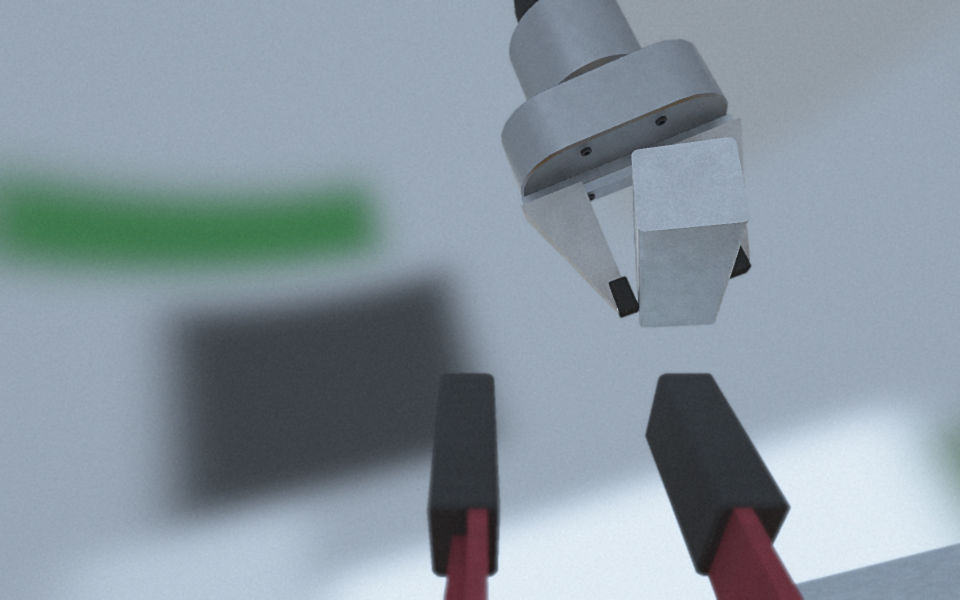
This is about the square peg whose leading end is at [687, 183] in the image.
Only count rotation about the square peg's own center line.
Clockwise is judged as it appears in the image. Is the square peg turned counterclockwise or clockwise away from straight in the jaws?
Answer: Clockwise

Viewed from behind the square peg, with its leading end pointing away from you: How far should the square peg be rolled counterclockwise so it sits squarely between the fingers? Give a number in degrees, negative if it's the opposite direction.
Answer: -18

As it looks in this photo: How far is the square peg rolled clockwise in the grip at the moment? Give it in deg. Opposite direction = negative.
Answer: +18
